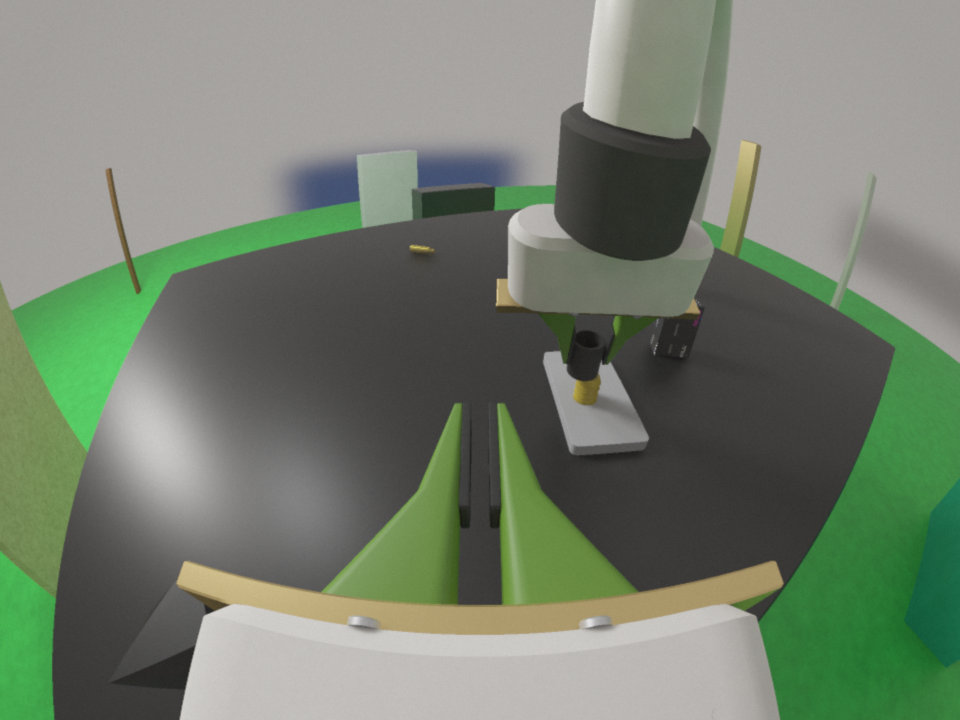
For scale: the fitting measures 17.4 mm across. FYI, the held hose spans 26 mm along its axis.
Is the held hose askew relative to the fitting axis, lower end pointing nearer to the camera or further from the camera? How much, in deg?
Further, 7 deg

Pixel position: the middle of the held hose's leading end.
x=582, y=370

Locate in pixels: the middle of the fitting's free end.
x=590, y=374

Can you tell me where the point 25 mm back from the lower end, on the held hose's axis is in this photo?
x=588, y=340

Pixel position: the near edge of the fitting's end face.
x=588, y=380

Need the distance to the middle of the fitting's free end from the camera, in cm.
26.5 cm

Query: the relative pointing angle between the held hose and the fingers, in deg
12 deg

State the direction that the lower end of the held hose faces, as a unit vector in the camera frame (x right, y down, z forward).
[0.02, 0.76, 0.65]

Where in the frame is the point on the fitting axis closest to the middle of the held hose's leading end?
x=590, y=371

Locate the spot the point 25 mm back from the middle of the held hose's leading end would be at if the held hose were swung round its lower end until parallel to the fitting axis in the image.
x=588, y=338

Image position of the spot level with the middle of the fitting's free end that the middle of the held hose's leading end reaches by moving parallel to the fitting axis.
x=581, y=374
